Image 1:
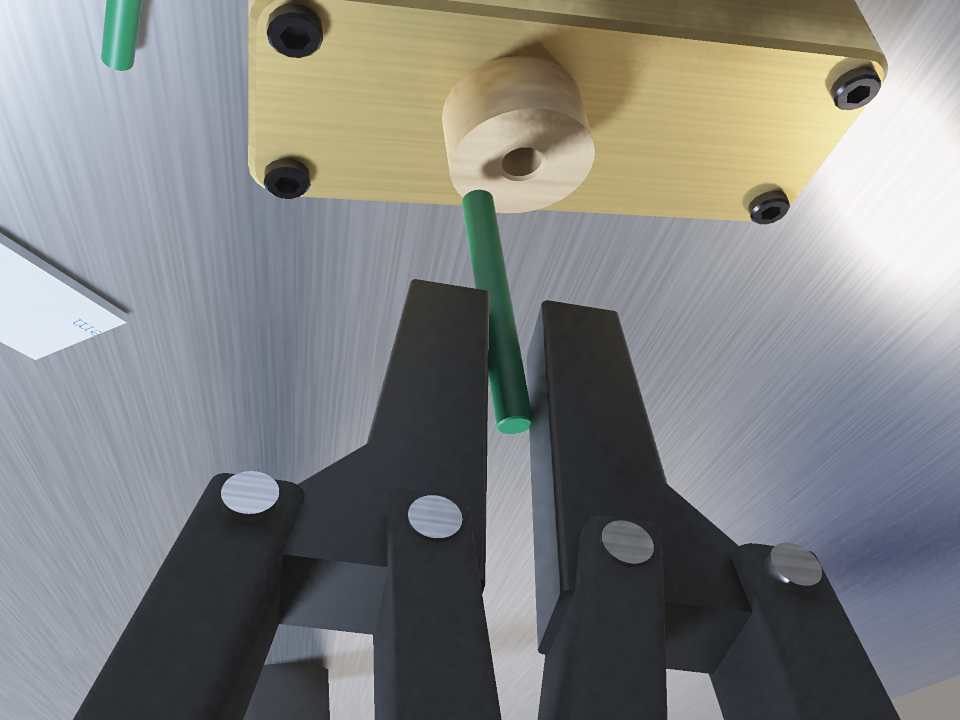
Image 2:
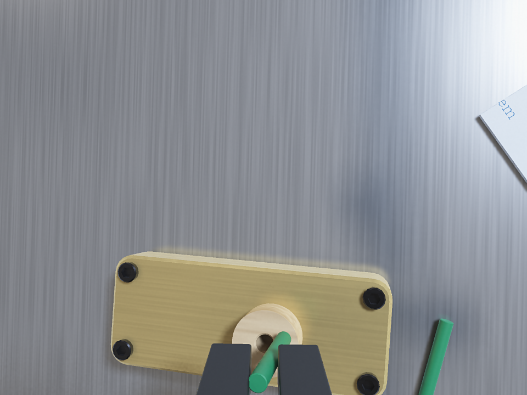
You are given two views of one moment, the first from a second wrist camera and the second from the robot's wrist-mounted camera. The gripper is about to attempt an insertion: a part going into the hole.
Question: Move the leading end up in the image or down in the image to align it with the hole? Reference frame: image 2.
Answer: down
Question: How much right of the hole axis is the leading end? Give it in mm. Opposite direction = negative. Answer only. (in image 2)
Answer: 6
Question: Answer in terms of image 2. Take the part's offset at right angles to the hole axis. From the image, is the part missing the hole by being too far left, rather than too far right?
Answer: No
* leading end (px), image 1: [477, 199]
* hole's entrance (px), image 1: [522, 164]
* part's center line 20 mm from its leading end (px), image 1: [497, 321]
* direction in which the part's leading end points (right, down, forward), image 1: [-0.13, -0.85, 0.51]
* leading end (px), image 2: [283, 338]
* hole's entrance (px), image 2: [264, 344]
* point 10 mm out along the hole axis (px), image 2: [257, 354]
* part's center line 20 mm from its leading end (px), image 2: [270, 361]
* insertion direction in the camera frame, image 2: [0.20, 0.01, 0.98]
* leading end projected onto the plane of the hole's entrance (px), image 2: [285, 335]
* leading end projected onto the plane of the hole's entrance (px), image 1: [474, 179]
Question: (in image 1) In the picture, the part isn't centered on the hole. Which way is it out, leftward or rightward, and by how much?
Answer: Leftward, 7 mm
